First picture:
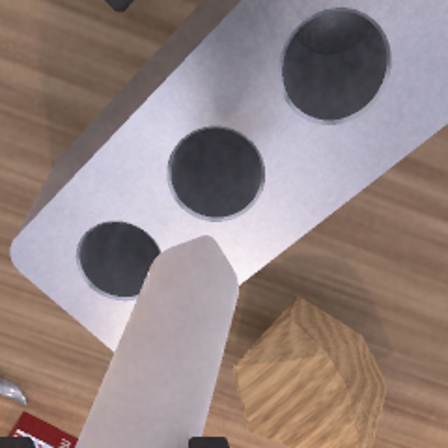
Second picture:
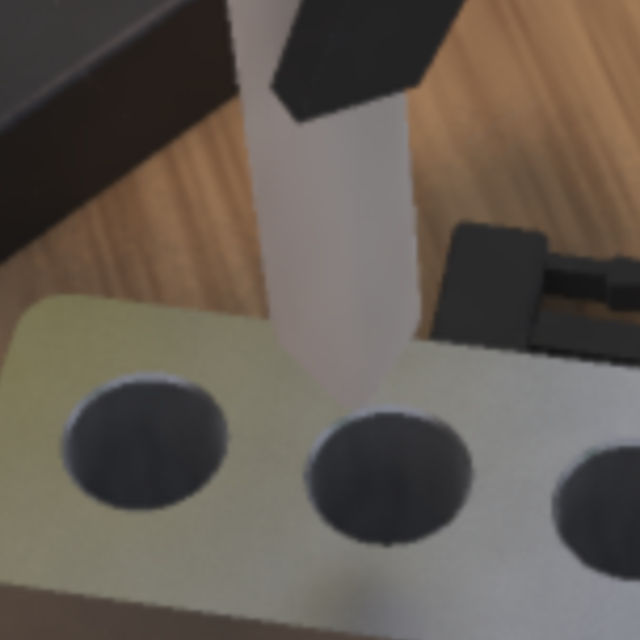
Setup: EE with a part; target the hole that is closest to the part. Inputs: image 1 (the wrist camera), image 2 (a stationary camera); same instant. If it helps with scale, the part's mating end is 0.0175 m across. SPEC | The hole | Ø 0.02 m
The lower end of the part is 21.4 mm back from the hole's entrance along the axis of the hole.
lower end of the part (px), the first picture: (206, 245)
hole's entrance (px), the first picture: (215, 176)
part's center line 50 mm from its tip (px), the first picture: (154, 399)
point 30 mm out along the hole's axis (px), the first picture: (200, 245)
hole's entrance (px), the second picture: (388, 474)
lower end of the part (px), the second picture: (354, 395)
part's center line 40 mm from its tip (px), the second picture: (331, 170)
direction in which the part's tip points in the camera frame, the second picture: [0.04, 0.67, 0.74]
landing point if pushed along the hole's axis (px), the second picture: (360, 494)
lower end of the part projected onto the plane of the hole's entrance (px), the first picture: (216, 196)

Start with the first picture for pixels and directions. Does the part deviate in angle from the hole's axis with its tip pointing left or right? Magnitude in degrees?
right, 4 deg

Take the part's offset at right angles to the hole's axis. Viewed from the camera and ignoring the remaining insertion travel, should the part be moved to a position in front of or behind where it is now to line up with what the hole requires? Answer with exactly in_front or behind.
in_front

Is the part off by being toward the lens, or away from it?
Away from the lens, 4.5 mm.

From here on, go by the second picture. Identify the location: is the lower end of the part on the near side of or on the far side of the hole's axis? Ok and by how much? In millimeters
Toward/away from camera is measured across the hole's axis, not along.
near side, 2.7 mm
